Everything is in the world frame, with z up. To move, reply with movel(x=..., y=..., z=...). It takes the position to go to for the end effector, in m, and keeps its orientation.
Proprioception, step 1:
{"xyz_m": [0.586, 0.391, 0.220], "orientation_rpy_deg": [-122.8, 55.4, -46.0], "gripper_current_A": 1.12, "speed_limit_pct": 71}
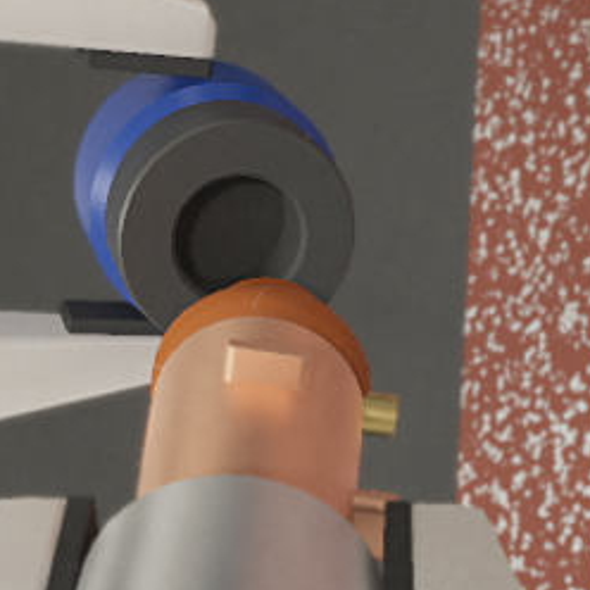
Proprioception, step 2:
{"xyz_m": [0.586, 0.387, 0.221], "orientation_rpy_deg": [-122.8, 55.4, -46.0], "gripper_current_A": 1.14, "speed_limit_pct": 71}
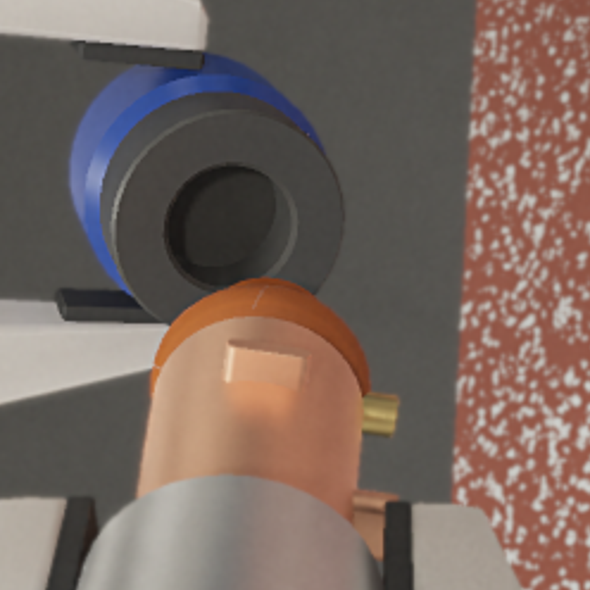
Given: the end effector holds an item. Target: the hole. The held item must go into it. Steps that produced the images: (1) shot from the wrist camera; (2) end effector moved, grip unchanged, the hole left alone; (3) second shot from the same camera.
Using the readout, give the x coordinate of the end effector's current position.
0.586

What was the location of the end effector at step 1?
[0.586, 0.391, 0.220]

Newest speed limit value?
71%

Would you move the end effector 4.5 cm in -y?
movel(x=0.586, y=0.342, z=0.221)
